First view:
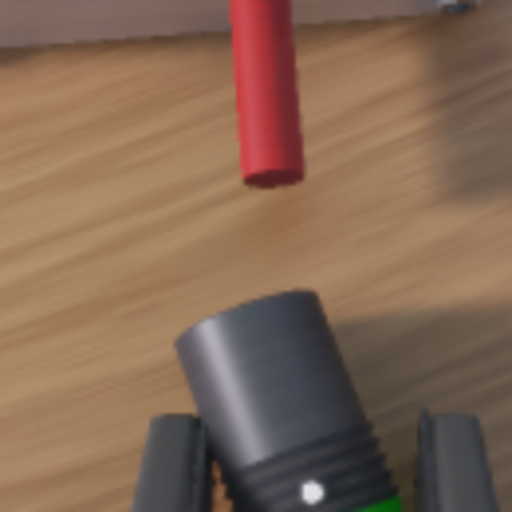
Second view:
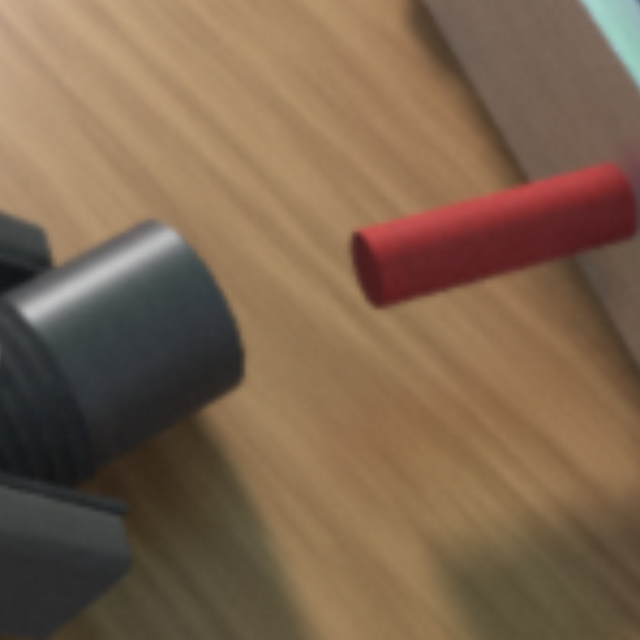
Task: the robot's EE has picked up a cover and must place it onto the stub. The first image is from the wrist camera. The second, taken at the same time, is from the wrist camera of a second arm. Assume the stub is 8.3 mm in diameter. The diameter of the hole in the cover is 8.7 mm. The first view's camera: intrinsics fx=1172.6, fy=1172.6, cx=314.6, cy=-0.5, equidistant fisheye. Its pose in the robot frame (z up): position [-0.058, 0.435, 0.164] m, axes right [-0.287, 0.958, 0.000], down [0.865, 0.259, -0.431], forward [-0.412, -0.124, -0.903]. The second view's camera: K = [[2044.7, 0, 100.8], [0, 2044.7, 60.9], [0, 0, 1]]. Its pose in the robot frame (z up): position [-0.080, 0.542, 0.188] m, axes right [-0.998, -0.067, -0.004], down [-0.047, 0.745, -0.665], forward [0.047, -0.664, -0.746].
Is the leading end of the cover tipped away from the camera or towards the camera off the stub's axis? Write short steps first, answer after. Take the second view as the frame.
If it were straight, the cover would be seen about 78° from end-on
It's seen about 69° from end-on
Its tail end leans 78 - 69 = 9° towards the camera, so its leading end points away from the camera
Answer: away

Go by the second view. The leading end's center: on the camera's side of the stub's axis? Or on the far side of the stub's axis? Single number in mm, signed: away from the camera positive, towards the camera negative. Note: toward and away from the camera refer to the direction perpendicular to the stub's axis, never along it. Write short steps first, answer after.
The second view: leading end at (190, 304), stub at (366, 270)
The first view: leading end at (245, 318), stub at (274, 179)
Let g be the gap along the axis, d the offset away from the second view's camera, and s the offset downward in the second view
s ≈ -1.4 mm
In the second view it looks 18.5 mm out along the axis: 0.95 g + 0.3 d = 18.5
In the first view it looks -5.2 mm across the axis (right is positive): -0.53 d + 0.85 s = -5.2
Solving: g = 17.1 mm, d = 7.6 mm
Answer: +7.6

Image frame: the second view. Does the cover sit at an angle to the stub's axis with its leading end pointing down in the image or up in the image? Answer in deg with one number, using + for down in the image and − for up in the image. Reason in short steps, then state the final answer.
Leading end at (190, 304)
20 mm back along its center line: (27, 394)
If it were straight, that would be at (5, 354)
The difference has a component of 44.5 px down in the image
At about 9.97 px/mm, that's 44.5 / 9.97 = 4.5 mm
Its tail end leans asin(4.5 / 20) = 13° that way, so its leading end points up in the image
Answer: -13

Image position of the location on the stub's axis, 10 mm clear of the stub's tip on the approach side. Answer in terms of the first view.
(280, 253)

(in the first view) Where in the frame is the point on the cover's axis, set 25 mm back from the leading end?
(313, 497)

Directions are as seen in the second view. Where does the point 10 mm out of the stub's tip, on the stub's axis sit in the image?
(275, 295)

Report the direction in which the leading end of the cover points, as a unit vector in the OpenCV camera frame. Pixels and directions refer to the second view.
[0.83, -0.41, 0.37]

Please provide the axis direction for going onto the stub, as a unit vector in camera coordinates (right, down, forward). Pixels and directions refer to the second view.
[0.95, -0.23, 0.20]

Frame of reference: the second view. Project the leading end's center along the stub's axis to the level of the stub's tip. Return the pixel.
(342, 262)

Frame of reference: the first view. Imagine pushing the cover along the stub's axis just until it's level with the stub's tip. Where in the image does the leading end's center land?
(236, 194)
